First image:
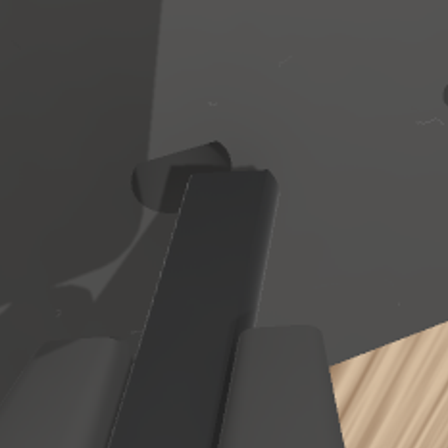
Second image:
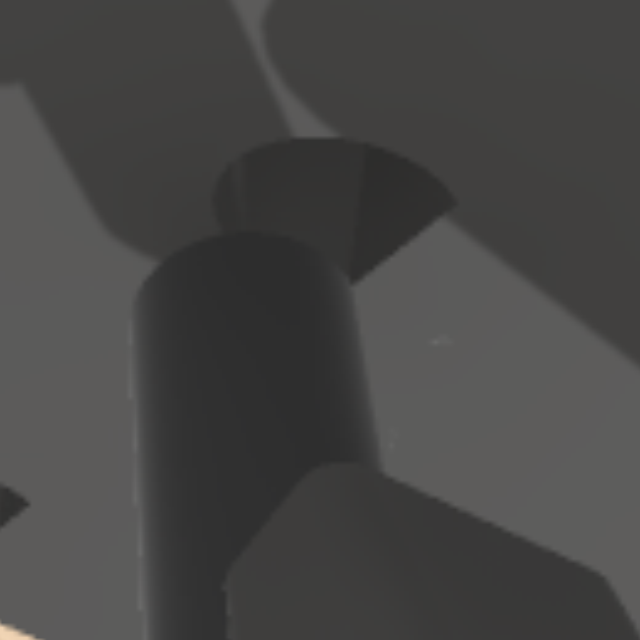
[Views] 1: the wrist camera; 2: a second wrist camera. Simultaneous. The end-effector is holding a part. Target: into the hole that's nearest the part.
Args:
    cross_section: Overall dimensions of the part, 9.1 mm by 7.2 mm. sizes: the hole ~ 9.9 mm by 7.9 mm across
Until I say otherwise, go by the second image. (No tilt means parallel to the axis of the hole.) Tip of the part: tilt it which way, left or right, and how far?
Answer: 10° to the right
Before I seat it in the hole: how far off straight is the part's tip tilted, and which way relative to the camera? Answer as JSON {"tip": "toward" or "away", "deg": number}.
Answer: {"tip": "away", "deg": 19}
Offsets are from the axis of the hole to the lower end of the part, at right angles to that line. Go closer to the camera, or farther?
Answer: Closer.
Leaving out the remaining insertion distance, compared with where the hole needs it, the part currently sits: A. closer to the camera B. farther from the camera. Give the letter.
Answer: B
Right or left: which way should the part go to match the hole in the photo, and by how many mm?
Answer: Right, 3 mm
